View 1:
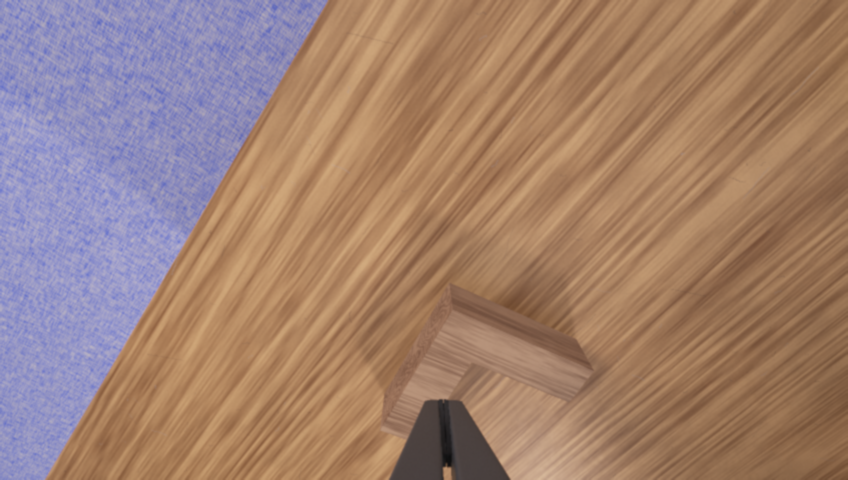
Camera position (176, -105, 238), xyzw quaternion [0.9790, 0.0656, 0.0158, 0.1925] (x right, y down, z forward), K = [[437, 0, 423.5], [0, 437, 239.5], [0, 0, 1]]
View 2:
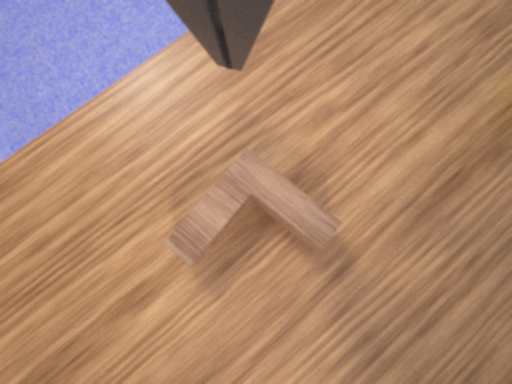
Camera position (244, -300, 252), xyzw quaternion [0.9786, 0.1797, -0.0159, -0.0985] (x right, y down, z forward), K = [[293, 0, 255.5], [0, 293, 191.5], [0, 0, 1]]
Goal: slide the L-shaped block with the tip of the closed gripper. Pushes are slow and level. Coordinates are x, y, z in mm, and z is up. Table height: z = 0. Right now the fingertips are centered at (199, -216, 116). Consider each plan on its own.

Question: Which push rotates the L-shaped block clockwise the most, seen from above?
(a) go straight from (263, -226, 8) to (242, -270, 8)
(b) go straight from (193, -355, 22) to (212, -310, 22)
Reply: (a)

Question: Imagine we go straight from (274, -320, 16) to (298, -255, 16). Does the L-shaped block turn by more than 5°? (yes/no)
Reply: yes

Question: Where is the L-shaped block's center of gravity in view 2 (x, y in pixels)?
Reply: (251, 208)

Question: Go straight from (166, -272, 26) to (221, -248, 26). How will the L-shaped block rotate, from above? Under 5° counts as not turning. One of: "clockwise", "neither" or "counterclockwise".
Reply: clockwise

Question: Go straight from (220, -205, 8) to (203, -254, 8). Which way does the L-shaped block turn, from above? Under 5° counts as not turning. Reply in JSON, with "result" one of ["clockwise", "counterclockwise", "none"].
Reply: {"result": "counterclockwise"}

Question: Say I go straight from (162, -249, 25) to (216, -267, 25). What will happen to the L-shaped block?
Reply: It slides along with almost no turn.
